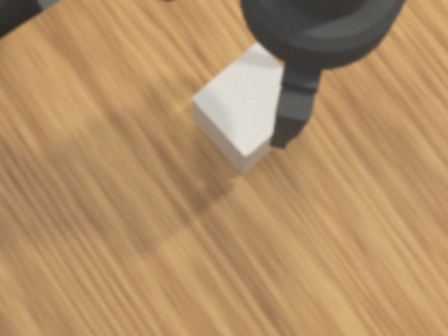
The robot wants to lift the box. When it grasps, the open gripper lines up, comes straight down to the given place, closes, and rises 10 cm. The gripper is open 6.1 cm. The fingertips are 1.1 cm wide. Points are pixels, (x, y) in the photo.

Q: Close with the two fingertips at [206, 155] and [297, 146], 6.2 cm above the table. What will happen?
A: The fingers miss it, and close on air.
